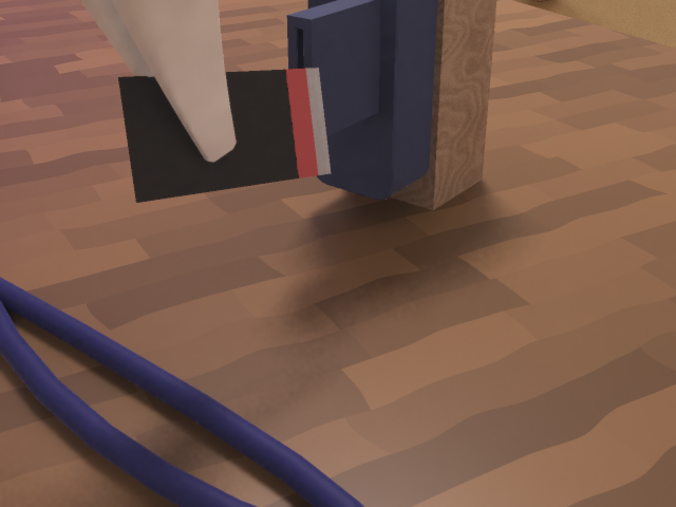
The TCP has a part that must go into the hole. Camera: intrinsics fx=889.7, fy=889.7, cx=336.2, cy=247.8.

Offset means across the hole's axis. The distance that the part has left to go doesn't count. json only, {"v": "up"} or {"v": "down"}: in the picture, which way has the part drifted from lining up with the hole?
{"v": "down"}
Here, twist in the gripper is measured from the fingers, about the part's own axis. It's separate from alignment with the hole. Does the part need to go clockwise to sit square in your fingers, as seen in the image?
Yes
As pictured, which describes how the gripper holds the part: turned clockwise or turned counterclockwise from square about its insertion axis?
It's held turned counterclockwise from square.
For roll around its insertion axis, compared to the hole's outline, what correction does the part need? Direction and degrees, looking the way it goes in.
Clockwise 19°
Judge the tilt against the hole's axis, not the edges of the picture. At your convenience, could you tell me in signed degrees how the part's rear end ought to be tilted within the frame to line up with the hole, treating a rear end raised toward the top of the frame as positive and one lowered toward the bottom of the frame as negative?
-13°
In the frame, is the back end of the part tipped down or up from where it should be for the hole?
up
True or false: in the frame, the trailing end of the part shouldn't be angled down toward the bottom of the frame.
False
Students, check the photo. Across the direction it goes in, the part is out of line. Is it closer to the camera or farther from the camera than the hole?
Closer
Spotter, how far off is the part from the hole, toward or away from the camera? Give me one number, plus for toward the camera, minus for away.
+14.3 mm
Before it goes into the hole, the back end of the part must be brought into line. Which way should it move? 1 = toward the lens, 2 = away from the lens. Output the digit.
1
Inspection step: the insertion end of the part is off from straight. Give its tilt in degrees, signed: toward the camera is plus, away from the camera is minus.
5°
